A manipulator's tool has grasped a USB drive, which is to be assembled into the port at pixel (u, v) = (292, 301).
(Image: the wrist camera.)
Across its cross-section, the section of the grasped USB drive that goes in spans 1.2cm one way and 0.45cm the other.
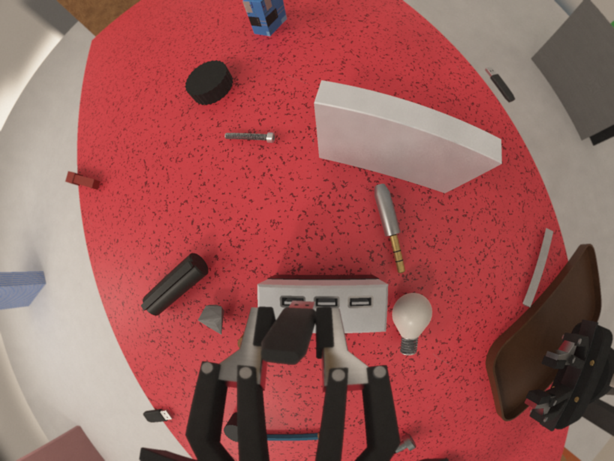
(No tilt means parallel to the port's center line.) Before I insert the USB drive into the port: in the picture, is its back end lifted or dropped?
Dropped
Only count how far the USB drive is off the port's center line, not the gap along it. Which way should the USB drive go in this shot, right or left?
It should go left.
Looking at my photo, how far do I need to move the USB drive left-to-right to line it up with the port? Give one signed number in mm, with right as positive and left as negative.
-7 mm
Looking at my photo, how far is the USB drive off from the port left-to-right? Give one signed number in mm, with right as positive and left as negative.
+7 mm
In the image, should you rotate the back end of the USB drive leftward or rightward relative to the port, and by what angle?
Rightward, 4.3°
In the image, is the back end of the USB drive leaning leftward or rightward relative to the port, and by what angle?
Leftward, 4.3°
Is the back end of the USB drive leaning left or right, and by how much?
Left, 4.3°
